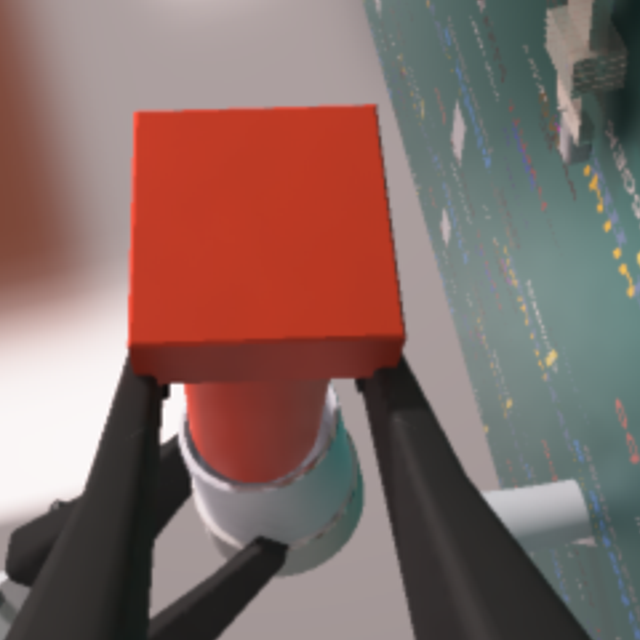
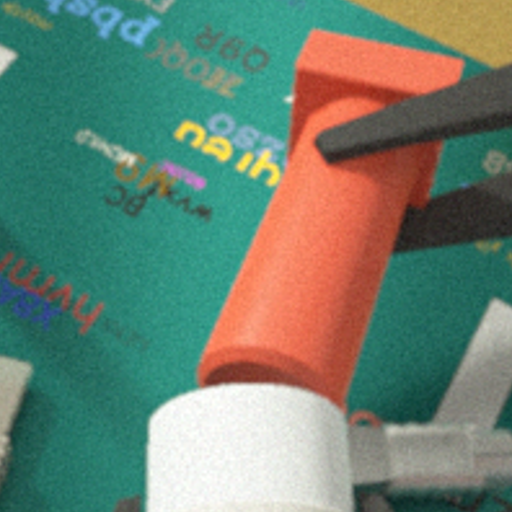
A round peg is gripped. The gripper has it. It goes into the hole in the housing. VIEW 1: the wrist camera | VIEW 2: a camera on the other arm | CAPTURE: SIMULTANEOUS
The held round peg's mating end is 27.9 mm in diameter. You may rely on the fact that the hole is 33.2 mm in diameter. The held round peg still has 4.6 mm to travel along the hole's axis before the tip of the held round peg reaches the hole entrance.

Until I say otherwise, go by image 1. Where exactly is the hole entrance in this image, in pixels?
(258,416)
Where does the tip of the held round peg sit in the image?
(254,417)
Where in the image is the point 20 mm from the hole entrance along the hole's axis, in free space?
(240,359)
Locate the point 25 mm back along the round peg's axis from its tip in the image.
(255,379)
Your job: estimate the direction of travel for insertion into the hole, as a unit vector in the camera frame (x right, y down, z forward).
[0.19, 0.79, 0.58]
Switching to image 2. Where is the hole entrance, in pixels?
(247,426)
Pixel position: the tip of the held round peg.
(264,403)
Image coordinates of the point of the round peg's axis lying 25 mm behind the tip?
(300,307)
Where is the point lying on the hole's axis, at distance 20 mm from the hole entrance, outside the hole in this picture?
(244,331)
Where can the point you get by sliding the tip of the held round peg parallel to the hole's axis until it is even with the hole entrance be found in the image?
(265,426)
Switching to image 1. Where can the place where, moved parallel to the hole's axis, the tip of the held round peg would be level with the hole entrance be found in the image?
(258,429)
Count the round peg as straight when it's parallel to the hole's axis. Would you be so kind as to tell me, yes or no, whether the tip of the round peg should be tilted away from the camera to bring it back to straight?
No
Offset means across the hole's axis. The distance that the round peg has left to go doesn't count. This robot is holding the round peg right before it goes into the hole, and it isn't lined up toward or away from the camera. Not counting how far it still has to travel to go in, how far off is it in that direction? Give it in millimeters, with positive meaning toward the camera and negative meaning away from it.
+3.2 mm
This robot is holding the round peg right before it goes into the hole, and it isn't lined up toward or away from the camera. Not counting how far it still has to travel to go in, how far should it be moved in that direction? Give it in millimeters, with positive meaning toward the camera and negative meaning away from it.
-3.2 mm
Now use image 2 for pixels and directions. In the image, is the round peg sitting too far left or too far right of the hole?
Right
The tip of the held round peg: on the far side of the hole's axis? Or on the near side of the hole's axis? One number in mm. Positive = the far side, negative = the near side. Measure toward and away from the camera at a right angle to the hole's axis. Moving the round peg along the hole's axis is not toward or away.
0.2
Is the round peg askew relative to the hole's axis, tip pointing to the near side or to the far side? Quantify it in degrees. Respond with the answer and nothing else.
12 degrees to the near side
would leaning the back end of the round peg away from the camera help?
no
